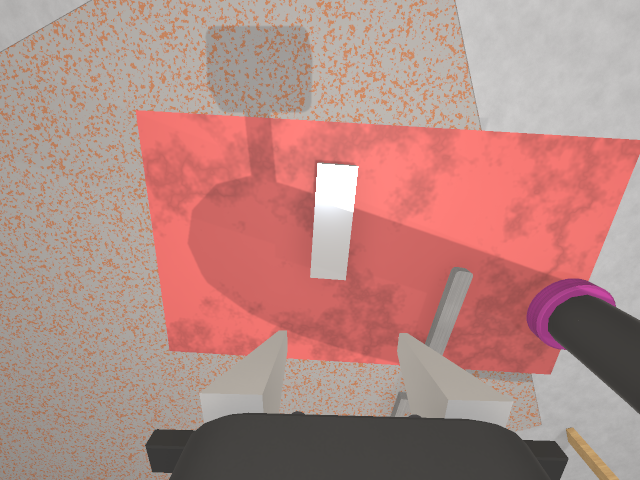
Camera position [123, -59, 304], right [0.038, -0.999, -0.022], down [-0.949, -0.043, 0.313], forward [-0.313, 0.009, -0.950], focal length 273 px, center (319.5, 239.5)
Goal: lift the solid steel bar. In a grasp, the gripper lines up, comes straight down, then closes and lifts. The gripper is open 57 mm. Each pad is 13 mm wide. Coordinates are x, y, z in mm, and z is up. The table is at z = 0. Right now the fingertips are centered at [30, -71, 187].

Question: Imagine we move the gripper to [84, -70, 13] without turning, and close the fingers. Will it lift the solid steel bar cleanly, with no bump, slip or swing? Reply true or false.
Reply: false

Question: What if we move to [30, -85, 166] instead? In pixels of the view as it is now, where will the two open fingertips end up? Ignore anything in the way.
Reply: [314, 317] and [412, 319]

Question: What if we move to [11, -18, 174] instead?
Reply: [199, 347] and [296, 349]

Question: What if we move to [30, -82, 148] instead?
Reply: [311, 301] and [399, 303]

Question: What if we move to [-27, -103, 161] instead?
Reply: [339, 387] and [425, 389]

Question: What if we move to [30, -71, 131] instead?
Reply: [297, 288] and [378, 289]

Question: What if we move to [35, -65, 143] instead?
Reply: [286, 289] and [372, 291]

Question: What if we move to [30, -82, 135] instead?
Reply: [312, 291] and [395, 293]

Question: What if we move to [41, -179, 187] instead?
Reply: [501, 331] and [617, 333]
